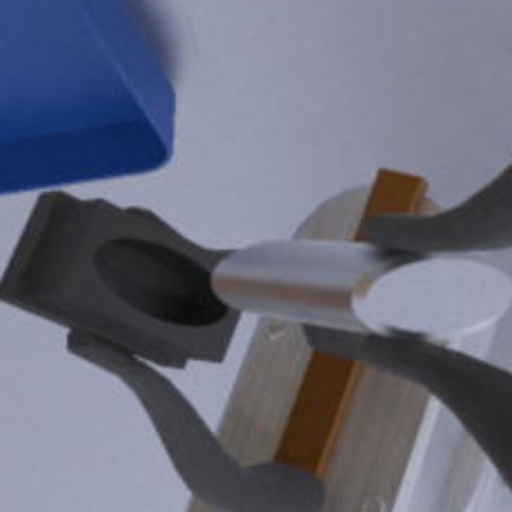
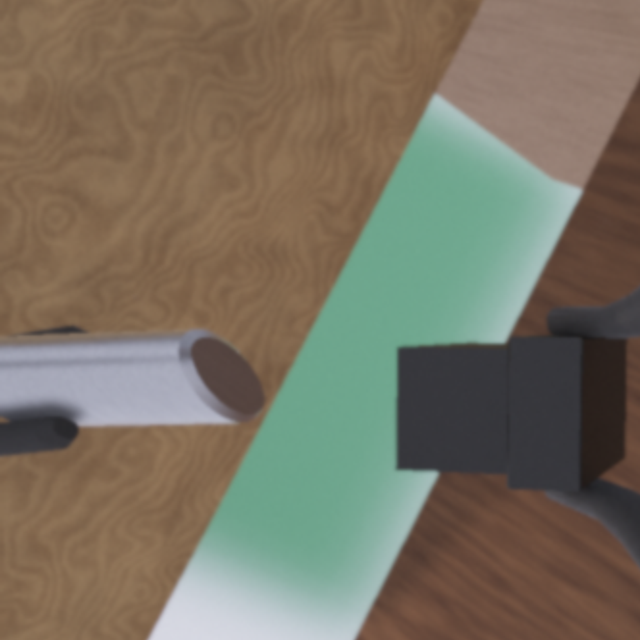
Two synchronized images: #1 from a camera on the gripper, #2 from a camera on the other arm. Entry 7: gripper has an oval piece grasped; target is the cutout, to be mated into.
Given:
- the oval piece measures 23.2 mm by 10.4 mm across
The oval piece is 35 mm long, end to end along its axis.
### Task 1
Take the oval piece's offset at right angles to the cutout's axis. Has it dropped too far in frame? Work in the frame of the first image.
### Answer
No

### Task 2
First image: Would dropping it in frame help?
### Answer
Yes

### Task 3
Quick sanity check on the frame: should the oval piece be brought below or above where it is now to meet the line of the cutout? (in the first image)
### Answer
Below

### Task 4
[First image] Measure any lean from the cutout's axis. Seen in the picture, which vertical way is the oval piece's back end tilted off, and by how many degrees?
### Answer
Down, 3°

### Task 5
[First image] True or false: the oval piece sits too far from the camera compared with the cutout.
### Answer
True

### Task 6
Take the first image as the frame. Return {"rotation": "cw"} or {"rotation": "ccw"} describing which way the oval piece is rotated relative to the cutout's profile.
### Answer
{"rotation": "ccw"}

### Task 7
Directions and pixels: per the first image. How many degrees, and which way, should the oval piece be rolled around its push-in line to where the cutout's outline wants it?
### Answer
25° clockwise.

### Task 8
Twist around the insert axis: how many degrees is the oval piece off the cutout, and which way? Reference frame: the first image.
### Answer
25°, counterclockwise
